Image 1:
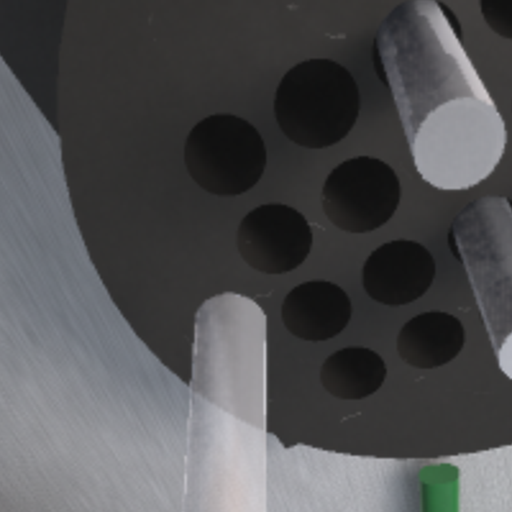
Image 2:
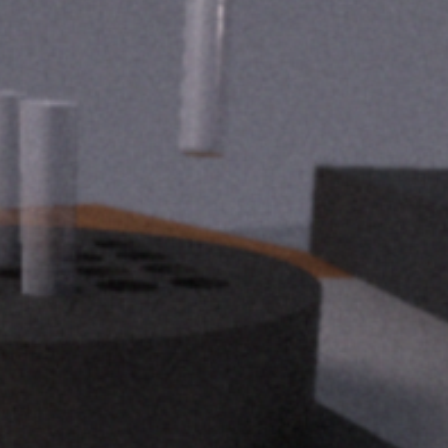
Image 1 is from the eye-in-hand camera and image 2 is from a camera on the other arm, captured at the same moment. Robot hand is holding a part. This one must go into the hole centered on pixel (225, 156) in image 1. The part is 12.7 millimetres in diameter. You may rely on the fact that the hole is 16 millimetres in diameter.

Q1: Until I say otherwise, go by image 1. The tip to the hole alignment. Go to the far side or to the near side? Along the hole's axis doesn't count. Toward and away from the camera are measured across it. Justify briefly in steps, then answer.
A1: Image 1: tip at (230, 317), hole at (225, 156)
Image 2: tip at (203, 154), hole at (199, 283)
Let g be the gap along the axis, d the offset away from image 1's camera, and s the offset to the right in image 1
s ≈ 3.2 mm
In image 1 it looks 27.0 mm out along the axis: 0.38 g + 0.92 d - 0.02 s = 27.0
In image 2 it looks 33.2 mm out along the axis: 0.98 g + 0.19 d + 0.03 s = 33.2
Solving: g = 30.5 mm, d = 16.8 mm
Answer: Near side
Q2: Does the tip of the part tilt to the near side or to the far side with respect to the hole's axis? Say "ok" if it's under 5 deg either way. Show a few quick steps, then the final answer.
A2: If it were straight, the part would be seen about 33° from end-on
It's seen about 43° from end-on
Its tail end leans 43 - 33 = 10° to the far side, so its tip points to the near side
Answer: Near side
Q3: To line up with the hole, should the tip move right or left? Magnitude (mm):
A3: 3.2 mm left
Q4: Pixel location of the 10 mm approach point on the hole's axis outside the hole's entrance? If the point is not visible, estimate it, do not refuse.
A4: (223, 178)
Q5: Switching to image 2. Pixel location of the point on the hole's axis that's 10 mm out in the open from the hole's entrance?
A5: (201, 244)
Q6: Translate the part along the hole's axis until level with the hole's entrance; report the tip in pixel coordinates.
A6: (199, 271)
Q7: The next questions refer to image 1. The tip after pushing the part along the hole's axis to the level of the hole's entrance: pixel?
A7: (235, 237)
